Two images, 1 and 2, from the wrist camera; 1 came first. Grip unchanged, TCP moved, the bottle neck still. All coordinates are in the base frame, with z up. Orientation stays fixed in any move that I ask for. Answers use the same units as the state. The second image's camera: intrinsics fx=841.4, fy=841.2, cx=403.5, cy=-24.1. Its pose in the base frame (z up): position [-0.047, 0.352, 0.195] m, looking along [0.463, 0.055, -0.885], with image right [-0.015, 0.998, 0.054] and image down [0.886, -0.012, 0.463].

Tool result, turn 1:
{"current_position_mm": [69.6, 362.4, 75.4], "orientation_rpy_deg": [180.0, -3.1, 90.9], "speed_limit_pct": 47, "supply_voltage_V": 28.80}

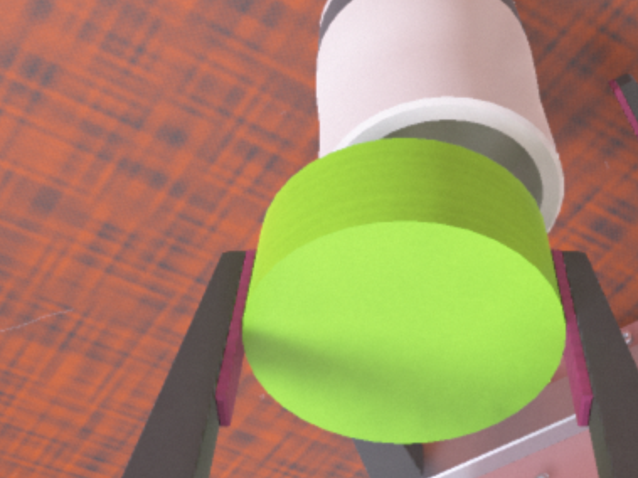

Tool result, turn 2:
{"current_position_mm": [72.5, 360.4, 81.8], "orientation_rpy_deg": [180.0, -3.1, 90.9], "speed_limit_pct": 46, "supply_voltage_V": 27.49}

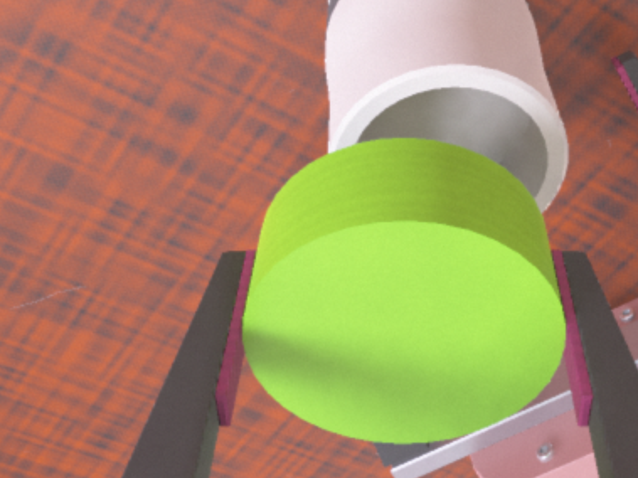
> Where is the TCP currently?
[72.5, 360.4, 81.8]
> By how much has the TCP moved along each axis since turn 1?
[2.9, -2.0, 6.4]
